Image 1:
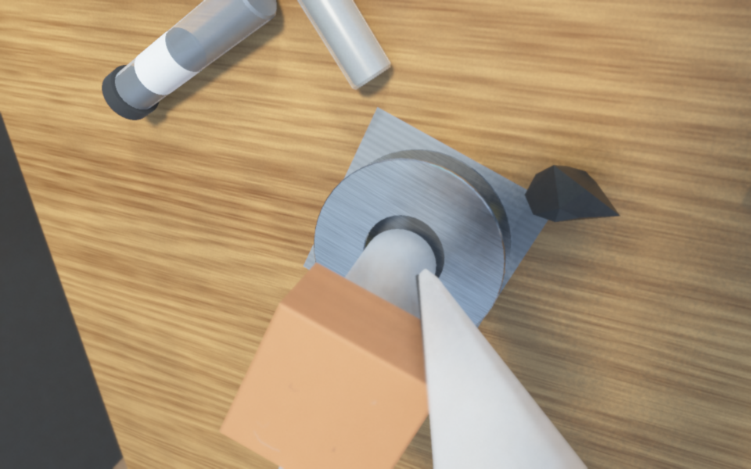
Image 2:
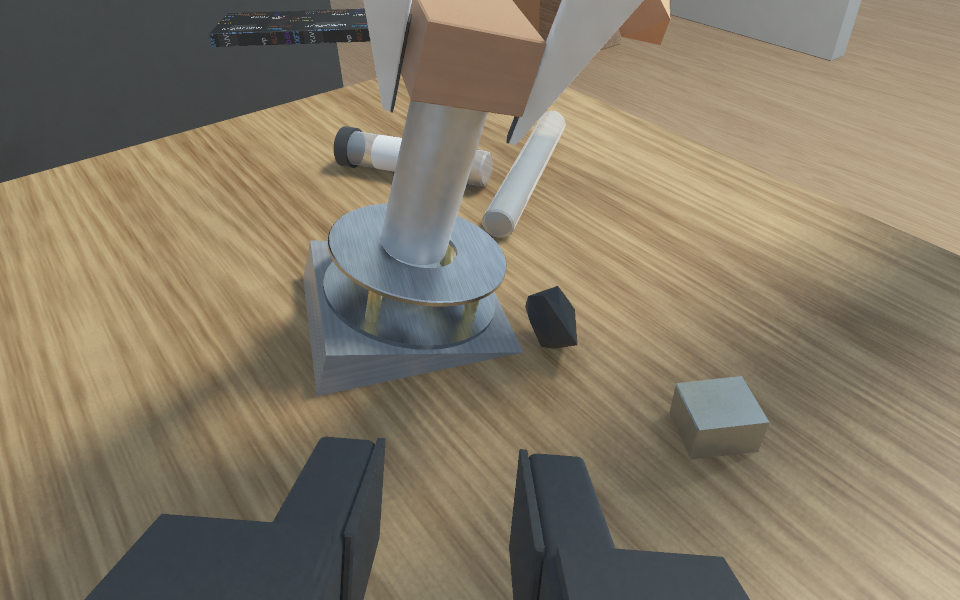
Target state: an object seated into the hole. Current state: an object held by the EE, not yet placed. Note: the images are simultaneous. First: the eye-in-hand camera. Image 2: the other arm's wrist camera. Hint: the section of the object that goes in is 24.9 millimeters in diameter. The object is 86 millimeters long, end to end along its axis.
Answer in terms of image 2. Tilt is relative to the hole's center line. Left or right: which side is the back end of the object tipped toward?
Right
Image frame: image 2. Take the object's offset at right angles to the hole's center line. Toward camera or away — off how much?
1 mm toward the camera.
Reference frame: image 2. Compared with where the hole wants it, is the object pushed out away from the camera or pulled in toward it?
Pulled in
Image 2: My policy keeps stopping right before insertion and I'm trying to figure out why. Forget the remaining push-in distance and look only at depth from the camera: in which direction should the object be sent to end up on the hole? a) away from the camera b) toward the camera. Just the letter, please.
a
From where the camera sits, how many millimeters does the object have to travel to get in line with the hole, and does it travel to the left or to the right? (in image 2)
3 mm, to the right
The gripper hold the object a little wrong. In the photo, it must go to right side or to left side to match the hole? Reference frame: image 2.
Right side
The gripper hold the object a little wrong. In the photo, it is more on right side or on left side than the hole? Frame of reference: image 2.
Left side
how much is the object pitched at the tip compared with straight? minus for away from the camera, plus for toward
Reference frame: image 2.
-4°
